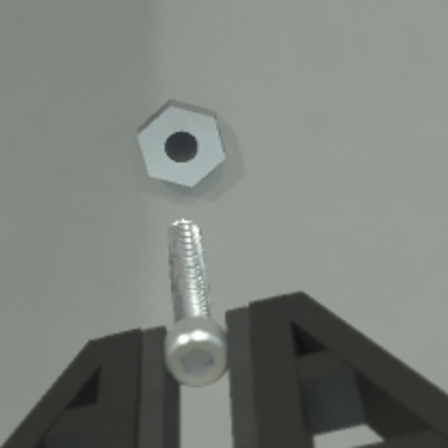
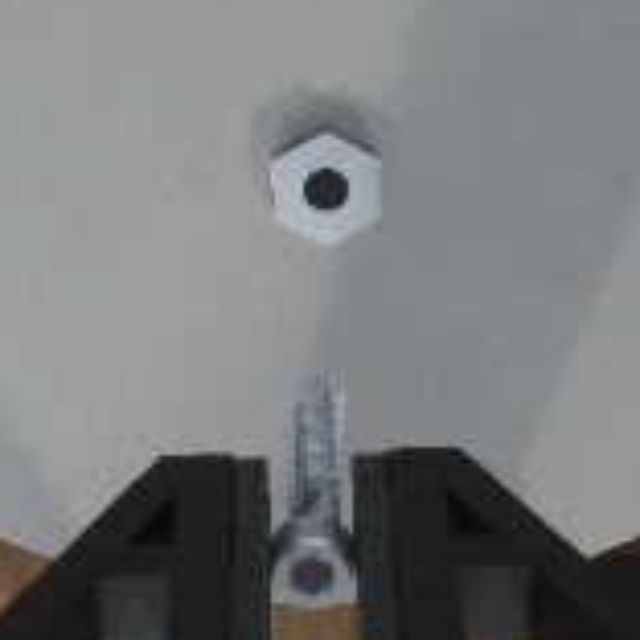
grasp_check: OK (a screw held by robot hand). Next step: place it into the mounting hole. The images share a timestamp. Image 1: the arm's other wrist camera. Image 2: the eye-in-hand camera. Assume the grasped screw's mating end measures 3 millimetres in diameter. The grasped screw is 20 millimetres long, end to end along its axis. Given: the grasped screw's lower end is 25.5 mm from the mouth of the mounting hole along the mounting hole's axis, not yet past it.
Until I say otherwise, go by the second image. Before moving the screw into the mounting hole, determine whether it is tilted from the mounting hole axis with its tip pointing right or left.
Right
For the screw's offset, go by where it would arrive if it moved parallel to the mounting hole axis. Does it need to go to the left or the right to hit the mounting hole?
right
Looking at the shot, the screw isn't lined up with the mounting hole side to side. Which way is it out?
Left
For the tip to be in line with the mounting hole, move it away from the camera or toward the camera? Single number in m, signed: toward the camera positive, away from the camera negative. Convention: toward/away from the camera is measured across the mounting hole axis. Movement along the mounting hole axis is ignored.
0.0031
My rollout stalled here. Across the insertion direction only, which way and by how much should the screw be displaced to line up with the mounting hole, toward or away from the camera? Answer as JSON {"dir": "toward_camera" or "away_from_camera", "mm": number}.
{"dir": "toward_camera", "mm": 3.1}
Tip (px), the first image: [184, 234]
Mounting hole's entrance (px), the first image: [181, 147]
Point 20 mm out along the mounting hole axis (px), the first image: [182, 239]
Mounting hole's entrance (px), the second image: [326, 190]
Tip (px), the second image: [320, 396]
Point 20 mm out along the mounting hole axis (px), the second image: [333, 312]
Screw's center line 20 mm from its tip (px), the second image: [311, 573]
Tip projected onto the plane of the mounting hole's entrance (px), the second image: [313, 229]
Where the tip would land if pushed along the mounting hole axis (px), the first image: [182, 116]
